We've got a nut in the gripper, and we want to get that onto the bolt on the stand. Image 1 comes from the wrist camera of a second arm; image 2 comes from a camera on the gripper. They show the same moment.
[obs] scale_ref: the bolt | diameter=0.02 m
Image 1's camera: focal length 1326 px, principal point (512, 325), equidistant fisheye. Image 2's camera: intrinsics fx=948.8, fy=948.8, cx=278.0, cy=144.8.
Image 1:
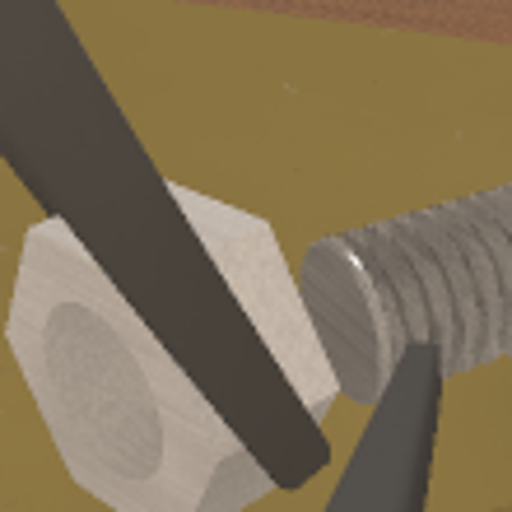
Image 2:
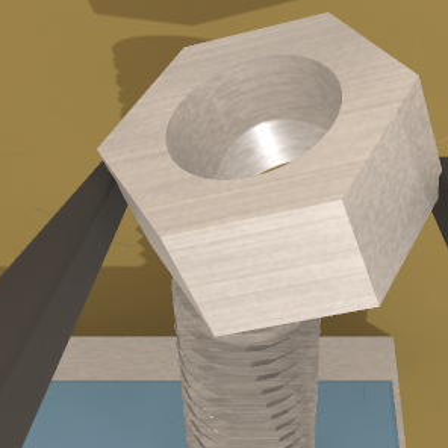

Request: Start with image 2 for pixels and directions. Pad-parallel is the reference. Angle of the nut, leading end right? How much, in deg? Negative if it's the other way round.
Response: 16

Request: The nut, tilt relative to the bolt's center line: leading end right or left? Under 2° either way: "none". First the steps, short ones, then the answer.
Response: Leading end at (294, 217)
10 mm back along its center line: (270, 158)
If it were straight, that would be at (295, 155)
The difference has a component of 24.6 px left
At about 8.75 px/mm, that's 24.6 / 8.75 = 2.8 mm
Its rear end leans asin(2.8 / 10) = 16° that way, so its leading end points right
Answer: right

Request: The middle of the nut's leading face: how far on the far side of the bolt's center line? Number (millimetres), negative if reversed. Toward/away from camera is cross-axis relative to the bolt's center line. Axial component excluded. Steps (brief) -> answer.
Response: Image 2: leading end at (294, 217), bolt at (245, 277)
Image 1: leading end at (222, 328), bolt at (338, 324)
Let g be the gap along the axis, d the offset away from image 2's camera, and s the offset to the right in image 2
s ≈ 6.1 mm
In image 2 it looks 7.0 mm out along the axis: 0.65 g + 0.76 d - 0.03 s = 7.0
In image 1 it looks -3.6 mm across the axis (down is positive): 0.84 d - 0.54 s = -3.6
Solving: g = 11.5 mm, d = -0.4 mm
Answer: -0.4

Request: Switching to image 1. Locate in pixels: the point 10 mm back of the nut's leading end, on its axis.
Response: (152, 365)

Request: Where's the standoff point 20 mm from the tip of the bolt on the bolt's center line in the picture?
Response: (172, 379)

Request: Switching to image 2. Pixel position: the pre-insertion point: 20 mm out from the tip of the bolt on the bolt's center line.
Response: (242, 162)

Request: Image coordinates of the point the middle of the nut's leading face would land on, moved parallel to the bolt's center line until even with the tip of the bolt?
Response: (293, 278)

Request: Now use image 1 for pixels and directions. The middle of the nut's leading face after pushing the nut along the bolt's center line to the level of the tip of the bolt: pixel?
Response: (311, 300)

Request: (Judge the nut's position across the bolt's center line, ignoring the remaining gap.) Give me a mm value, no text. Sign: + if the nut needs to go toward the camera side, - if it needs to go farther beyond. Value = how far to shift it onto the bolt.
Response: 5.0

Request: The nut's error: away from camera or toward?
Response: Away from the camera.
